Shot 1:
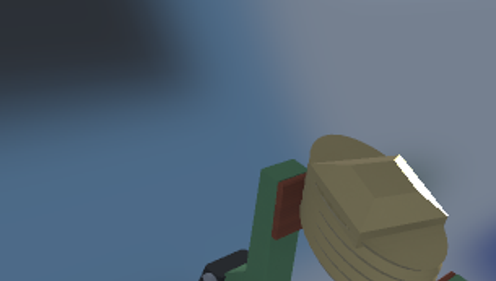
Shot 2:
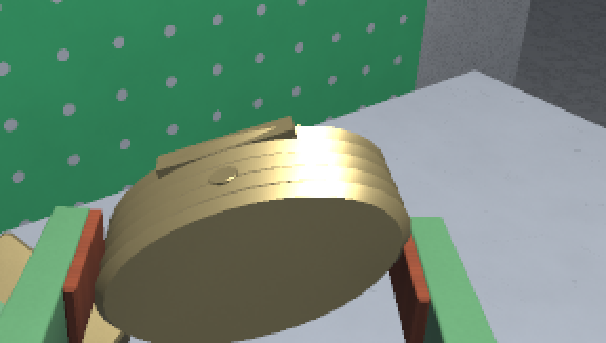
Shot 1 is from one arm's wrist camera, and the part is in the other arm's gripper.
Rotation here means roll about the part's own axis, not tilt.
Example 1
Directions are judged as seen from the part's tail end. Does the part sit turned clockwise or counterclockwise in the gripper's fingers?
counterclockwise
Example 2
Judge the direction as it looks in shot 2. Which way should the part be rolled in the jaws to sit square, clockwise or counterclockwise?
clockwise
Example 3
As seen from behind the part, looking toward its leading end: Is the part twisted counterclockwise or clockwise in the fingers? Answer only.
counterclockwise
